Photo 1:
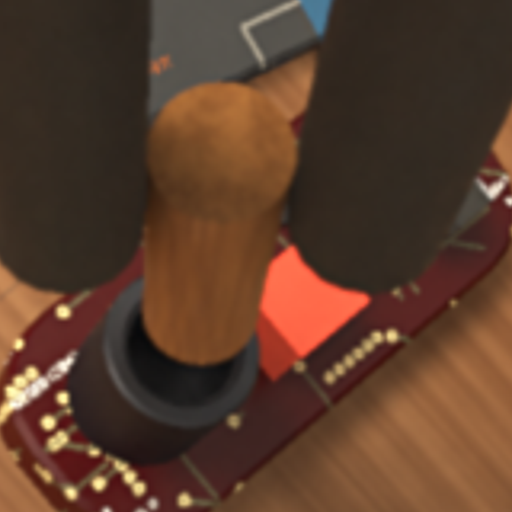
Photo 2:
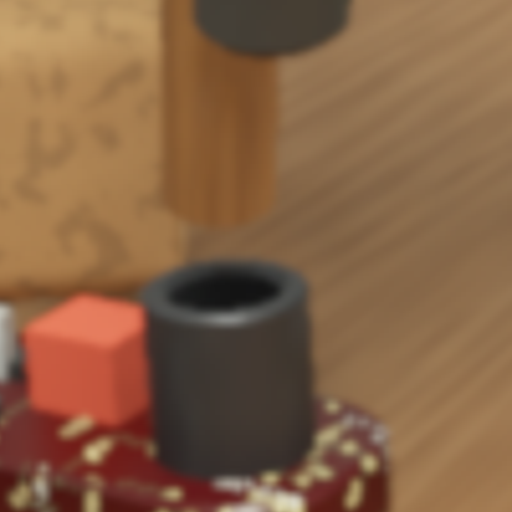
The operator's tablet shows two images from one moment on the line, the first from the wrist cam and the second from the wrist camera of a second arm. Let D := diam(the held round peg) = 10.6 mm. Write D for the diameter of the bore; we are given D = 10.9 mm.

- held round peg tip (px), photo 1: x=201, y=307
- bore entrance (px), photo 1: x=184, y=345
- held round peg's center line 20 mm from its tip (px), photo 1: x=212, y=223
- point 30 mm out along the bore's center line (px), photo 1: x=295, y=229
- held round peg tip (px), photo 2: x=218, y=194
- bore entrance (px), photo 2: x=224, y=287
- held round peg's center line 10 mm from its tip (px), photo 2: x=219, y=103
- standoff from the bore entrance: 10 mm
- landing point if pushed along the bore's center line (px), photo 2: x=224, y=293
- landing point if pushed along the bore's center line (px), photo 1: x=170, y=341

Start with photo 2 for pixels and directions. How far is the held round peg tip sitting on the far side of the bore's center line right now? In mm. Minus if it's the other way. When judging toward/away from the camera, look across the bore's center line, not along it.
-1

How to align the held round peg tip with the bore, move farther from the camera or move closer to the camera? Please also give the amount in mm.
1 mm farther

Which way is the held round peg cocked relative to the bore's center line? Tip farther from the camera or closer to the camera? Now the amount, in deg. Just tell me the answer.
14.7° farther

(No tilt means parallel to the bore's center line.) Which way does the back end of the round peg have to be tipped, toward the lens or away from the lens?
Away from the lens

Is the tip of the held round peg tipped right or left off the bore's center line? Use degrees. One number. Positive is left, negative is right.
3.9
